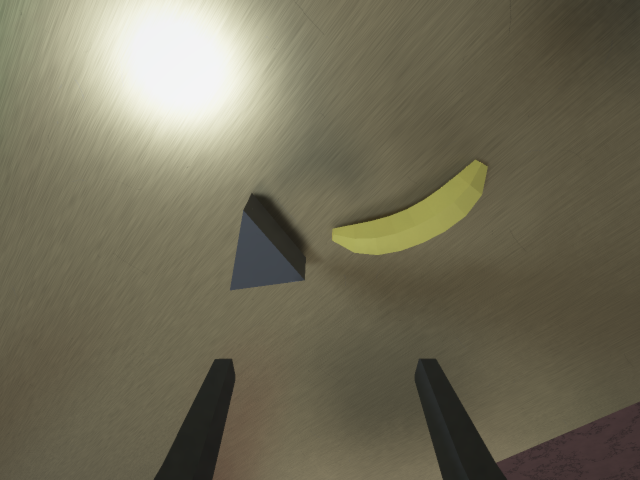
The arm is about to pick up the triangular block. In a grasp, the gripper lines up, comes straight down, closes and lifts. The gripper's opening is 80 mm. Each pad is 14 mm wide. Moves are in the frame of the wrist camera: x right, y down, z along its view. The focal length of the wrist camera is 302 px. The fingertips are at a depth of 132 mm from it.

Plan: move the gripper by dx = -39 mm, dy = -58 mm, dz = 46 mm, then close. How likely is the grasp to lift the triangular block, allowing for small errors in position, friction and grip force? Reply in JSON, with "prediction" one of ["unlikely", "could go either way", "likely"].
{"prediction": "unlikely"}
